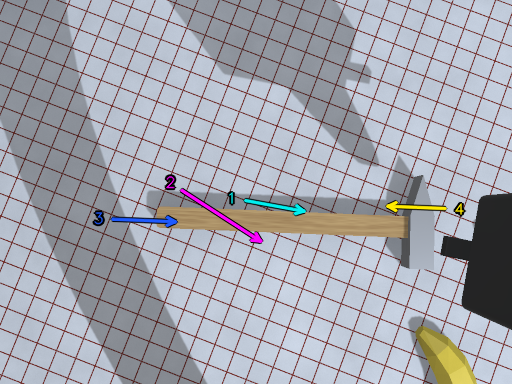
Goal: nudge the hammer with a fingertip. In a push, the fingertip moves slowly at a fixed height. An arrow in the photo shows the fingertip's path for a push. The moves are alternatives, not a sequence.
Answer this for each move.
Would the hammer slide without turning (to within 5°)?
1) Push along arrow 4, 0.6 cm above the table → No
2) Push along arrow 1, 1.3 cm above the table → Yes
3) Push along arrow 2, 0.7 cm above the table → No
